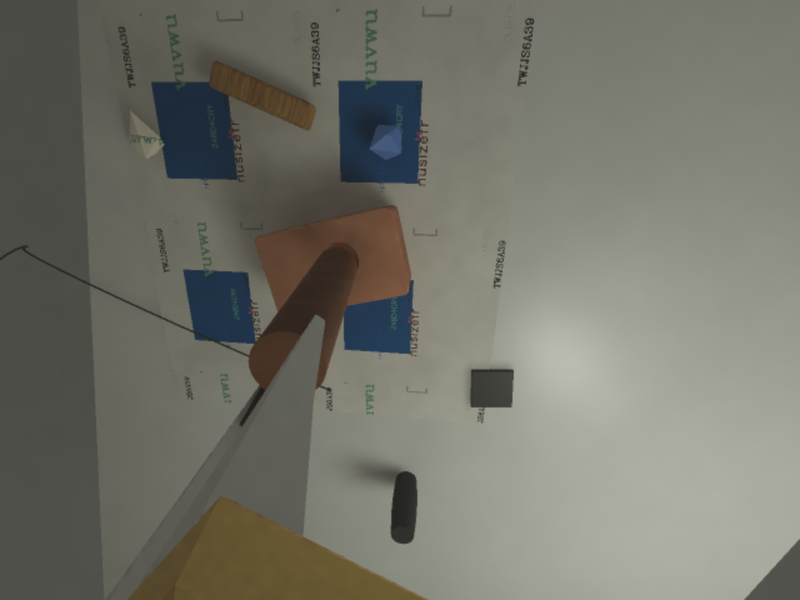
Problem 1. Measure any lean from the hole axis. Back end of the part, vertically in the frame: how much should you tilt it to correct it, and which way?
5°, up
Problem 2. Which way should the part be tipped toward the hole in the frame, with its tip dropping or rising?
dropping
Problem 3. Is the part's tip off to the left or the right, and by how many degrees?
The left, 6°
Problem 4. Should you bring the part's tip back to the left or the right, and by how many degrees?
The right, 6°
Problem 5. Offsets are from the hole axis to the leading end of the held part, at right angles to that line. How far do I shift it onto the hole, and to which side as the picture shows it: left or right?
5 mm to the left
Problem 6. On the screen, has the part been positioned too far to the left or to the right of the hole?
It has been positioned too far to the right.
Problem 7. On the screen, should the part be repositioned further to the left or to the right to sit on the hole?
It should be repositioned further to the left.
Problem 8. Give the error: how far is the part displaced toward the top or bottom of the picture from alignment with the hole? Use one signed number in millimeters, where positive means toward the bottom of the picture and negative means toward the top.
-2 mm
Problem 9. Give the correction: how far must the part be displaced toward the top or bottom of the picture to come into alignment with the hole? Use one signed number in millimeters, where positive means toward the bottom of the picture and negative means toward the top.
+2 mm
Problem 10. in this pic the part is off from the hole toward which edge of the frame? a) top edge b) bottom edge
a
